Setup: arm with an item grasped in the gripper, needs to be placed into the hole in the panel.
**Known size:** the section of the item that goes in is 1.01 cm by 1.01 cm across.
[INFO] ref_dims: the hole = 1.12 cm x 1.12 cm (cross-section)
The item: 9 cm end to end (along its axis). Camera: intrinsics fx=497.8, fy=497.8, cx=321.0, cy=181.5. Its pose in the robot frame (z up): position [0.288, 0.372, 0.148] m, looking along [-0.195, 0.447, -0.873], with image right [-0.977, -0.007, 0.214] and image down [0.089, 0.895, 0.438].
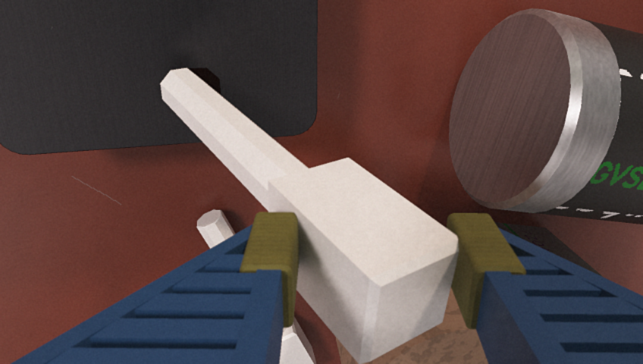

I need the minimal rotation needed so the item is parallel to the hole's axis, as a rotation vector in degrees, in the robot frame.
[5, 21, 0]
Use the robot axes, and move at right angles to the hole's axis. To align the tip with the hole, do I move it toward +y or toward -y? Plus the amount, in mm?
3 mm +y
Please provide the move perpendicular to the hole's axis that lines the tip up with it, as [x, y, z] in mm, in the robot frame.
[-4.7, 2.9, 0.0]
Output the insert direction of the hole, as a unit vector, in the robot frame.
[0.00, 0.00, -1.00]
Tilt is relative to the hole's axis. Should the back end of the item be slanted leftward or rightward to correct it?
It should be slanted leftward.
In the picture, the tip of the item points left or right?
left
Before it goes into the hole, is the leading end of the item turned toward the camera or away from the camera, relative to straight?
toward
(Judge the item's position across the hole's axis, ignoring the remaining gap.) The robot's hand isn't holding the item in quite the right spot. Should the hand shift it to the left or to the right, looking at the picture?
It should shift it to the right.
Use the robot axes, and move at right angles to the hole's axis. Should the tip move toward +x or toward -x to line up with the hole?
-x
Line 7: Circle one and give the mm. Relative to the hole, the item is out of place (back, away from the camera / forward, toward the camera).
Forward, toward the camera, 2 mm
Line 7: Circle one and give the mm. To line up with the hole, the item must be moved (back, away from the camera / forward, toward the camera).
Back, away from the camera, 2 mm
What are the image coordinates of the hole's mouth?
(200, 87)
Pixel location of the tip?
(180, 87)
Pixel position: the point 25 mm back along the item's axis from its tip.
(218, 123)
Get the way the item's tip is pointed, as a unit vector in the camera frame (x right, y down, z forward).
[-0.55, -0.46, 0.70]
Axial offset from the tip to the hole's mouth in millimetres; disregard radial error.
9 mm
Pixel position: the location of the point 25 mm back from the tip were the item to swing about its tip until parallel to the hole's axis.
(176, 119)
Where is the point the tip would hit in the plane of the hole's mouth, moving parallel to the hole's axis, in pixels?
(181, 78)
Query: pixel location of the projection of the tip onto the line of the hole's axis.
(200, 97)
